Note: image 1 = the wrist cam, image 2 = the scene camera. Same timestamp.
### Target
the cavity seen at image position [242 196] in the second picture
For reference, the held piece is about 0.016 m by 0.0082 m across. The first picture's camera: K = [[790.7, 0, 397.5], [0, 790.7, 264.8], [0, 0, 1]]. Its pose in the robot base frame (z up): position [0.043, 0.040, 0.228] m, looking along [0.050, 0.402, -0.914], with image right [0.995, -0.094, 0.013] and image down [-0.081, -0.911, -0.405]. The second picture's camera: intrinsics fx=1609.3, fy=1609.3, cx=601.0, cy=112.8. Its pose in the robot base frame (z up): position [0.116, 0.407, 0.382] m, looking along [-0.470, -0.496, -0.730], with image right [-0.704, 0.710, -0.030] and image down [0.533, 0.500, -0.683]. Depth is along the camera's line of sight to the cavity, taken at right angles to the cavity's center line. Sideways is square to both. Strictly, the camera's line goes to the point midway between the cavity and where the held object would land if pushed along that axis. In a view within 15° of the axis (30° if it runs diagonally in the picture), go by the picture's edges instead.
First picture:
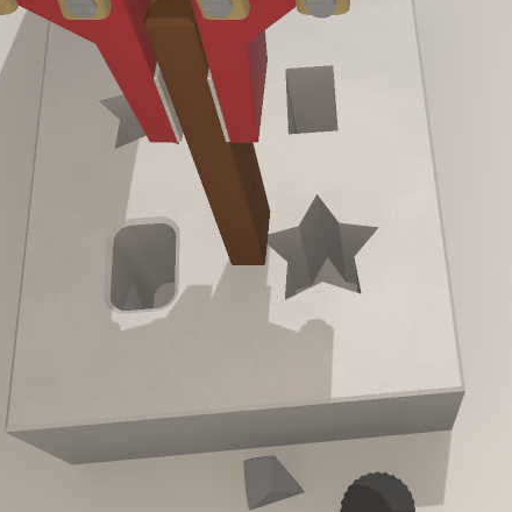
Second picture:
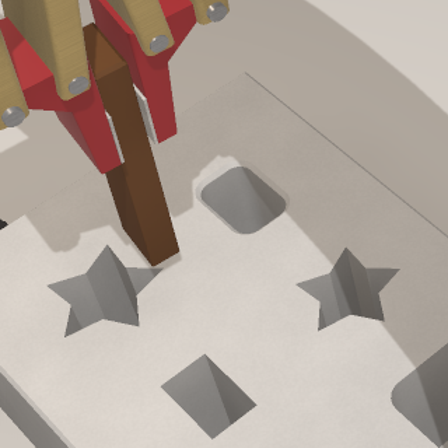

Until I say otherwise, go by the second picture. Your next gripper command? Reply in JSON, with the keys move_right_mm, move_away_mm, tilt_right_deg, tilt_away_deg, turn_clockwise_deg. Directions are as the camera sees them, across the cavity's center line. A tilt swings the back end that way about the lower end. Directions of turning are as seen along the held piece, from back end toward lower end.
{"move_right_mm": 26.3, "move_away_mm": 11.6, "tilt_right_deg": -2, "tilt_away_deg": 6, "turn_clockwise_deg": -5}
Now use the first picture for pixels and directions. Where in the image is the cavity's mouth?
[142, 263]
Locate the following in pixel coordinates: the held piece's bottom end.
[251, 238]
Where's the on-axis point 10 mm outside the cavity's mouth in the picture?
[130, 246]
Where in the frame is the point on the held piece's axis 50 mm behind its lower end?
[209, 101]
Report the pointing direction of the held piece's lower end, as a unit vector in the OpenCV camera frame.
[0.00, 0.50, 0.87]
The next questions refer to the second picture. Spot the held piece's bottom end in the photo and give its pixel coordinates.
[151, 241]
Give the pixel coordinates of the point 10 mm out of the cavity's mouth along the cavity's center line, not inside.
[235, 172]
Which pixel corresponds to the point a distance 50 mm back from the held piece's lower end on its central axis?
[116, 123]
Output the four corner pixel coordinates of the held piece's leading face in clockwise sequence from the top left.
[125, 229], [149, 216], [177, 252], [154, 266]
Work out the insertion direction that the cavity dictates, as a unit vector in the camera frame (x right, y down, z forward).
[0.03, 0.68, 0.73]
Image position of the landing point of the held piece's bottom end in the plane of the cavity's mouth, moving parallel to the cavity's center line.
[158, 258]
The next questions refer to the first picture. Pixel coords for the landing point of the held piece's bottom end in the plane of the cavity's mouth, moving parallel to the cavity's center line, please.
[256, 251]
